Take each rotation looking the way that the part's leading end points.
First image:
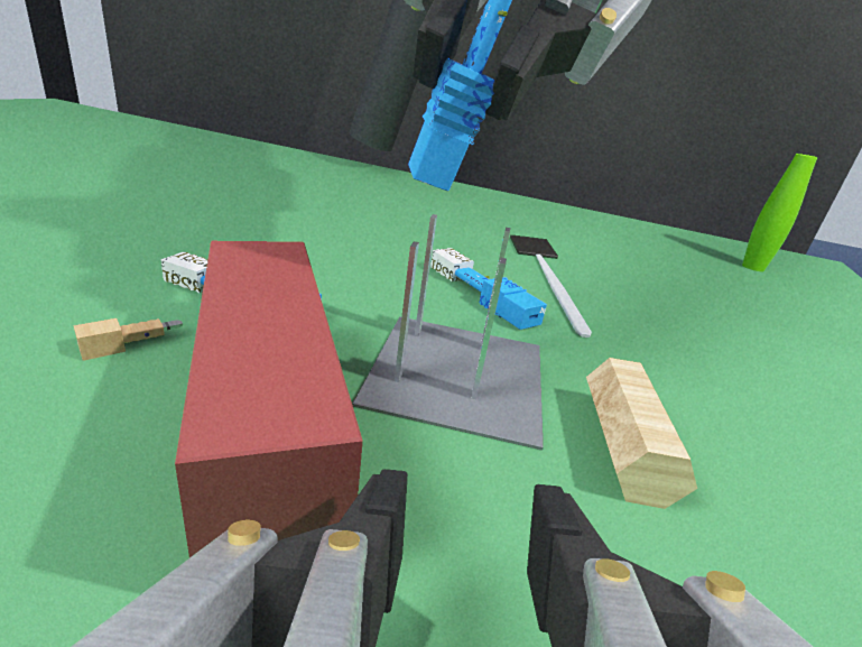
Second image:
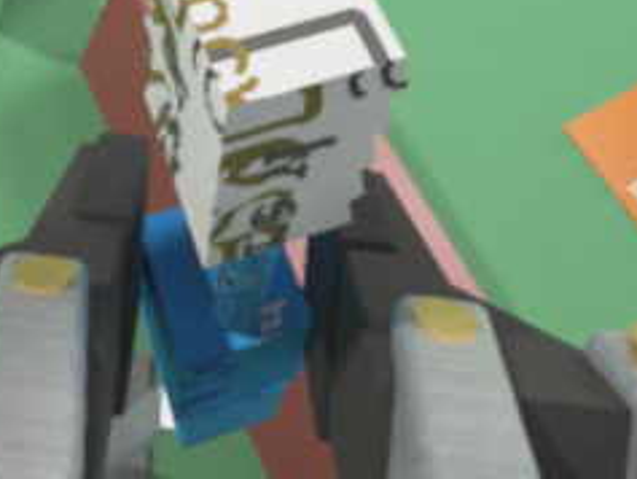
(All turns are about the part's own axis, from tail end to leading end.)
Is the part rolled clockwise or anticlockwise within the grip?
anticlockwise
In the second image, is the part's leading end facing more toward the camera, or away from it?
away
